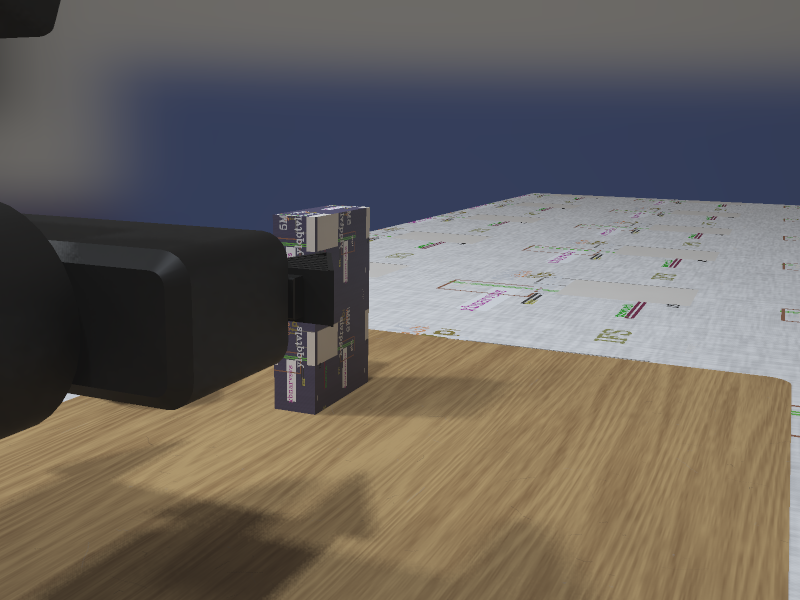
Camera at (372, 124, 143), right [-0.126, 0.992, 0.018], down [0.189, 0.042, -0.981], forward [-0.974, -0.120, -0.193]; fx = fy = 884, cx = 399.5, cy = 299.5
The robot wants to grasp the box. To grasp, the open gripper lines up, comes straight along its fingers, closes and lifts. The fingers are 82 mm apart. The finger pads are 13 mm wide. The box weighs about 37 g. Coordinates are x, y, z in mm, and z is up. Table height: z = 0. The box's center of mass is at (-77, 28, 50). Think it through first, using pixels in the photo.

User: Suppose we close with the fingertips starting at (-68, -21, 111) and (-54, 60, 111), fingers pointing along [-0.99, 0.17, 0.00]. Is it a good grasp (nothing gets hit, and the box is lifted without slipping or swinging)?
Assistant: Open fingertips: (226, 186) and (378, 192)
Their height above the table: 111 mm
Way in: clear.
Between the pads: nothing. They close 5 mm to the side of it.
Answer: No.
